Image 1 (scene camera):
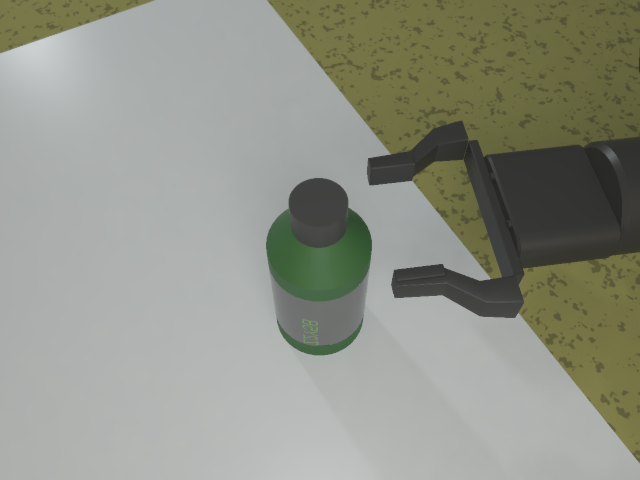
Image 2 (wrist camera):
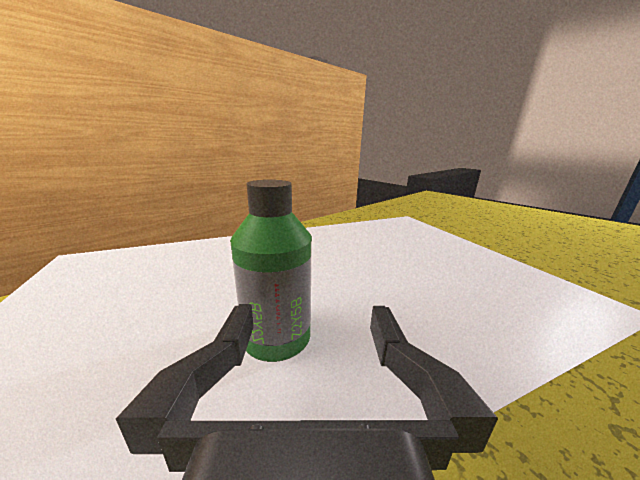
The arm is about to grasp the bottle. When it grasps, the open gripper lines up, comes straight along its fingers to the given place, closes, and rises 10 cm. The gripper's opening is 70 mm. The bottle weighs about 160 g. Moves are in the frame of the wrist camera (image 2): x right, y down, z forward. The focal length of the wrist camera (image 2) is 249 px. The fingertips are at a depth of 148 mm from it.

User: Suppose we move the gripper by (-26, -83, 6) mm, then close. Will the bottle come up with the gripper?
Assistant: Yes

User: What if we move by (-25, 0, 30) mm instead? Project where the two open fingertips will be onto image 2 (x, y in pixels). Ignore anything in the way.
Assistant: (229, 303) and (328, 304)

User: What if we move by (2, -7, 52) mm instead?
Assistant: (272, 287) and (360, 288)
